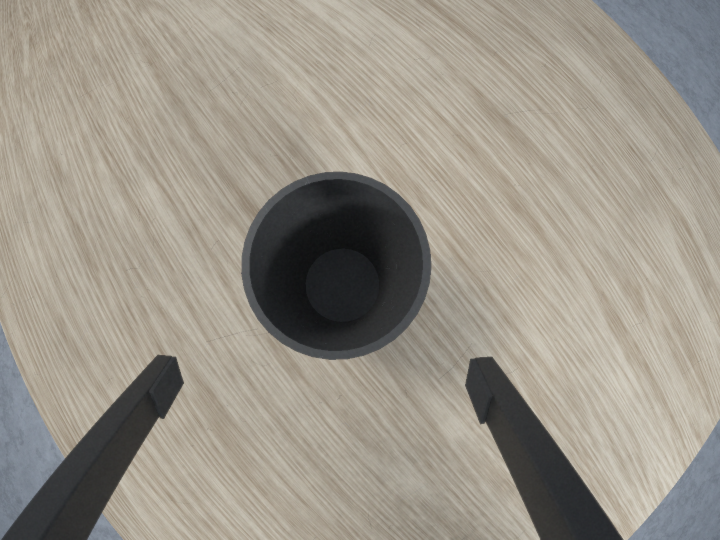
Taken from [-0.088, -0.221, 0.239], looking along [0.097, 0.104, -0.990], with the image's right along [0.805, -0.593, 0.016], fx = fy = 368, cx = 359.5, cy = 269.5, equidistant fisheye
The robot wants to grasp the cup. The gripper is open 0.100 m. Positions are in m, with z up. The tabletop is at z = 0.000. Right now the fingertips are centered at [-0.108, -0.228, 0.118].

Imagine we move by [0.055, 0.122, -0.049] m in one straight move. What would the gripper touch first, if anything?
The cup

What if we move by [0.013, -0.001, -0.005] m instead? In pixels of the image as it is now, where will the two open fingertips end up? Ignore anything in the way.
[213, 351] and [493, 348]

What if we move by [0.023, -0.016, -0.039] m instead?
[277, 362] and [498, 357]

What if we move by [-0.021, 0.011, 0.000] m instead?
[128, 372] and [399, 384]

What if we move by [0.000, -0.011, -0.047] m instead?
[237, 378] and [450, 377]

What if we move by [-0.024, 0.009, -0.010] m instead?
[139, 379] and [392, 390]

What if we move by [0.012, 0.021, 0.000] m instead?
[174, 303] and [459, 303]

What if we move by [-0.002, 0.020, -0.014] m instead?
[165, 325] and [420, 328]

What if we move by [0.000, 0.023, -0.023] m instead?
[176, 317] and [416, 319]
